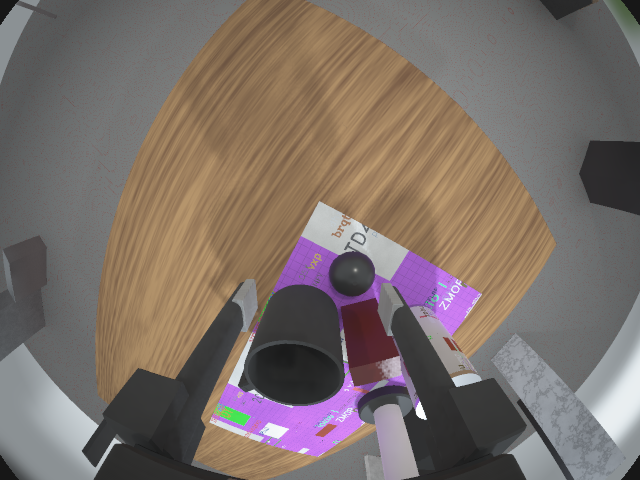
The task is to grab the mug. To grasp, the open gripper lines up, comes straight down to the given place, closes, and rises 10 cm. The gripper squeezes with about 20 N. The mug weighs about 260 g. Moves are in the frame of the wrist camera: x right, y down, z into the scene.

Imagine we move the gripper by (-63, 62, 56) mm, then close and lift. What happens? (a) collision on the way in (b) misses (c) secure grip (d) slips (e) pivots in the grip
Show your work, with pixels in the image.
Open fingertips: (215, 337) and (297, 345)
Their height above the table: 57 mm
Way in: clear.
The fingers overlap it by 41 mm from their tips.
Width at the pads: 5 mm
Once gripped, the pads press on it about 5° from head-on.
Weight: about 260 g
Center of mass: (294, 340), 37 mm horizontally from the middle of where it's gripped
The pads can hold that.
Answer: c

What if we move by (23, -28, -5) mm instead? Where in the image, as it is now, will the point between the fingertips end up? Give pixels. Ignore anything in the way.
(353, 256)

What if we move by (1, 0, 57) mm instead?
(319, 282)
